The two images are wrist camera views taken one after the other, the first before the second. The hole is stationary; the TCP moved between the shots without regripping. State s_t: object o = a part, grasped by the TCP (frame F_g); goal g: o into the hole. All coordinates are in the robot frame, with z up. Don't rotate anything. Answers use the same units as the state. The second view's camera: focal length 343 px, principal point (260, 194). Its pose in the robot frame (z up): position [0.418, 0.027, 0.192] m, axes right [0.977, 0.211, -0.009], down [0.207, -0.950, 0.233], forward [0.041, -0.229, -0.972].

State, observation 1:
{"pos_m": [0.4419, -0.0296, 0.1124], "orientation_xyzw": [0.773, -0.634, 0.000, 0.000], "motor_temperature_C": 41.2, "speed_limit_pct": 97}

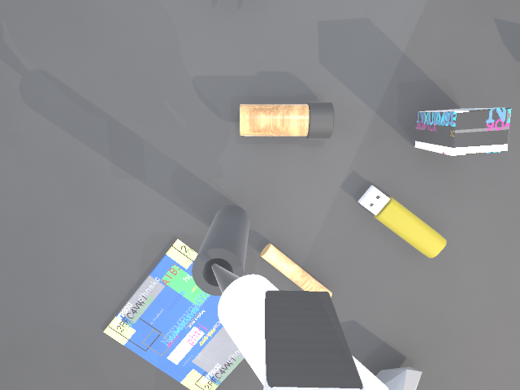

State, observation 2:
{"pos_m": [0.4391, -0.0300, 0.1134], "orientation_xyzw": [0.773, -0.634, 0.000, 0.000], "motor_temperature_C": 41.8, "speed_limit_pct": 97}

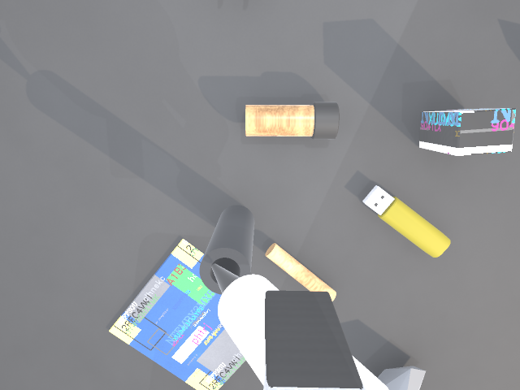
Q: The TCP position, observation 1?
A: [0.4419, -0.0296, 0.1124]

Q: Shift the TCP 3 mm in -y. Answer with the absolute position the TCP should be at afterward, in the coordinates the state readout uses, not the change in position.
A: [0.4391, -0.0330, 0.1134]
